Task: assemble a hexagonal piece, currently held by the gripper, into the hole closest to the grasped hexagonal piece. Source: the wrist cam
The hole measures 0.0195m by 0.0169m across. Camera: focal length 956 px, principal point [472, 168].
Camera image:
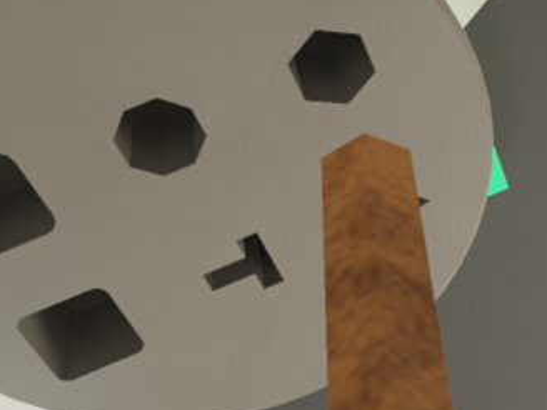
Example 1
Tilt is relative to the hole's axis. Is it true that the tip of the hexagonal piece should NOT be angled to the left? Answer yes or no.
no
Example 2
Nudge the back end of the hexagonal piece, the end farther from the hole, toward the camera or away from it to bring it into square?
Toward the camera
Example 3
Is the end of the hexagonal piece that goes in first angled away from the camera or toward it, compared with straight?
toward
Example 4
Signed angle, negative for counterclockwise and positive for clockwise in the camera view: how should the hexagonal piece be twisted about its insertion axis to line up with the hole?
-16°
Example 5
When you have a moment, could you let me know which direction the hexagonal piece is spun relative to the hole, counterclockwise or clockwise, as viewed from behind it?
Clockwise
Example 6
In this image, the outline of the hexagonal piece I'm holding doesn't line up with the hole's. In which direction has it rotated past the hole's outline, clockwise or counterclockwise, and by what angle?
Clockwise, 16°.
